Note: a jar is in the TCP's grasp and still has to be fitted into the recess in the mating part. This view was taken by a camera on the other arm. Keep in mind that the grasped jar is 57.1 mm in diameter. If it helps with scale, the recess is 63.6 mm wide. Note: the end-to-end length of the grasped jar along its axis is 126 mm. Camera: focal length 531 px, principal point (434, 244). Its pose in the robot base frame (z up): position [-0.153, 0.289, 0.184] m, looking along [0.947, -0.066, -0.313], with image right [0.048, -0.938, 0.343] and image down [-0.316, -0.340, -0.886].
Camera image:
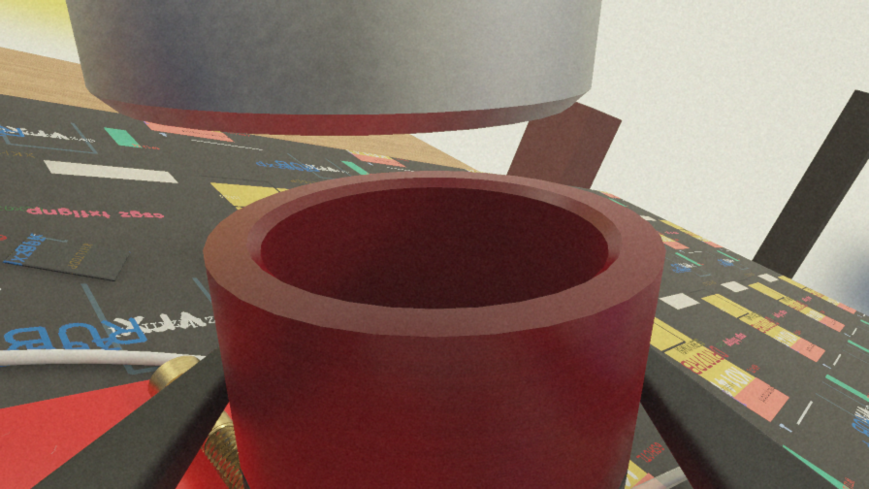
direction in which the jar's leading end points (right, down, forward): [-0.01, 0.92, 0.39]
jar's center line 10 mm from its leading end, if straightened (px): (350, 5)
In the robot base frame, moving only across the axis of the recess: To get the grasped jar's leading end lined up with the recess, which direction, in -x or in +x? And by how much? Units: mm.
26.0 mm +x
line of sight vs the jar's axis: 83°
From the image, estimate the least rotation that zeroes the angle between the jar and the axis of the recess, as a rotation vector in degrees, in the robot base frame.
[-1, 1, 0]
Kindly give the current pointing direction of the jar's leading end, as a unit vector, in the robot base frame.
[0.08, -0.33, -0.94]
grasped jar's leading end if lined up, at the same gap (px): (434, 77)
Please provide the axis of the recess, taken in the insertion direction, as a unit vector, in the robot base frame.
[0.06, -0.34, -0.94]
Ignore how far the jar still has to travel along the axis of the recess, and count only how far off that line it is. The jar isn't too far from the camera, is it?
No, it isn't.
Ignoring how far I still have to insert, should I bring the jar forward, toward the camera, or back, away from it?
I should bring it back.
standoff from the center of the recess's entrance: 26.3 mm
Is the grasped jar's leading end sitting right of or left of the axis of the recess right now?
left
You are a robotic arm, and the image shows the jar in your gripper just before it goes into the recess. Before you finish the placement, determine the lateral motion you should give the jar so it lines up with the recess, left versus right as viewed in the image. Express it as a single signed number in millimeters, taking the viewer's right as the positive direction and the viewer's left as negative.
+11.5 mm
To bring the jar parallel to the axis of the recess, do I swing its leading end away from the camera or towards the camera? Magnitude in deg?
1° towards
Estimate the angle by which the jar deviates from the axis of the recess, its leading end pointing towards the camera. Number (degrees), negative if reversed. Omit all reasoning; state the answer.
-1
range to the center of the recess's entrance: 10.0 cm
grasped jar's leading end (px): (355, 92)
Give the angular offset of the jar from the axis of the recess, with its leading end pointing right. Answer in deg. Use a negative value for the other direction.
-1
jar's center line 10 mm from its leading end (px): (351, 5)
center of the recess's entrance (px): (434, 222)
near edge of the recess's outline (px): (448, 301)
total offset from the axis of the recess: 27.5 mm
